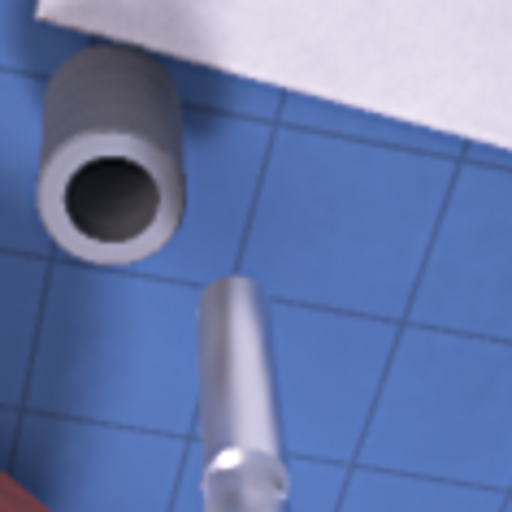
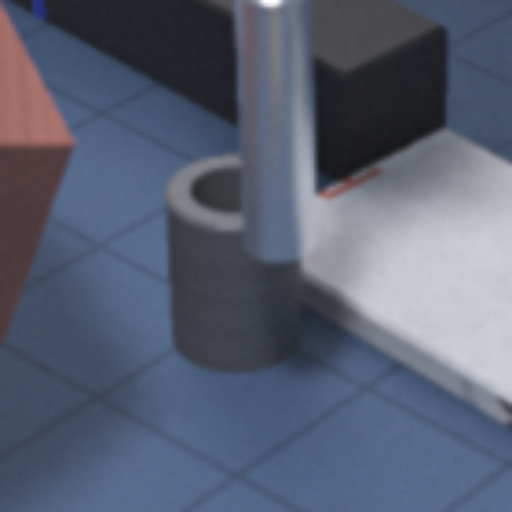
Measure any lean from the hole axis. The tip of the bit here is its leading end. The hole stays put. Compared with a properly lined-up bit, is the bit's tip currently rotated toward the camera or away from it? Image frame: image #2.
The tip is rotated 2° toward the camera.
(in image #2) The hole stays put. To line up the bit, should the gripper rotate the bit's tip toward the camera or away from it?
Rotate the tip 2° away from the camera.
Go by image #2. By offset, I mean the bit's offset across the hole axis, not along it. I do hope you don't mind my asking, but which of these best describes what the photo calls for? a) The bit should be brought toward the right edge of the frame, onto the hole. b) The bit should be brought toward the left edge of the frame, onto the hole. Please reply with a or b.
b
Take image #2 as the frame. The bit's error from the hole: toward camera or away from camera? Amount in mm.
Toward camera, 14 mm.
